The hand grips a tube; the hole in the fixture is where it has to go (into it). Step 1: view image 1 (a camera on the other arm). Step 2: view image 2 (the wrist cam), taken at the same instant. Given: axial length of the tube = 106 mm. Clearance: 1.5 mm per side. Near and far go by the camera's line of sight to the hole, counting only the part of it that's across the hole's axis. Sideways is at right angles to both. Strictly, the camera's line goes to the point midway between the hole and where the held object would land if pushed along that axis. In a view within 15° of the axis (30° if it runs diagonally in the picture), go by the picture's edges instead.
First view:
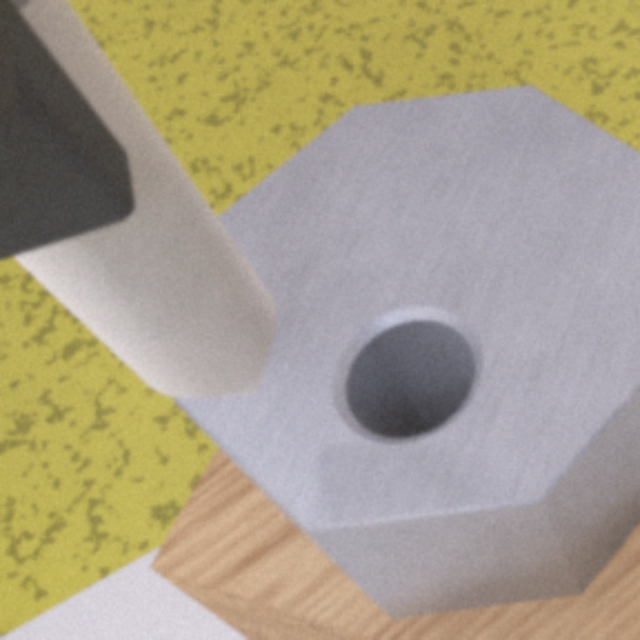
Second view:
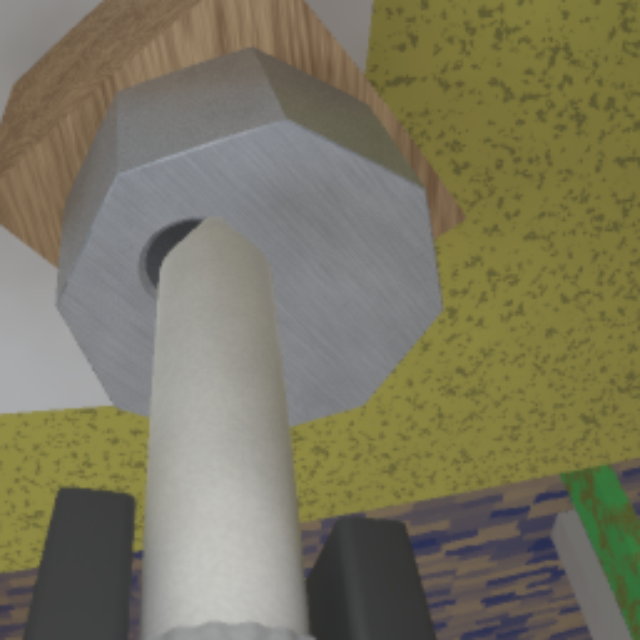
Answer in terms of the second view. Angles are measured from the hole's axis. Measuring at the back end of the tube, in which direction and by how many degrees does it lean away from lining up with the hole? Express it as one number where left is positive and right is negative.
+5.2°

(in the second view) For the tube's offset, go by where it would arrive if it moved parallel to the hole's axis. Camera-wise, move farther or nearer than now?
Farther

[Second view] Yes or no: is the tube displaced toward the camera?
Yes
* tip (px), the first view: (246, 380)
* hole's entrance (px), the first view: (408, 372)
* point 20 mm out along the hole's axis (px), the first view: (378, 320)
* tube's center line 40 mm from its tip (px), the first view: (153, 270)
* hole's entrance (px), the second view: (195, 266)
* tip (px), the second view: (214, 226)
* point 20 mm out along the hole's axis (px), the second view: (202, 314)
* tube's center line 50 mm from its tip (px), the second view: (218, 389)
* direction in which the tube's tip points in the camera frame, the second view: [-0.02, -0.76, 0.65]
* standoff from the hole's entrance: 1.98 cm
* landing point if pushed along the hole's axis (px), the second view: (205, 183)
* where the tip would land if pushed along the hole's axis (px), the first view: (286, 428)
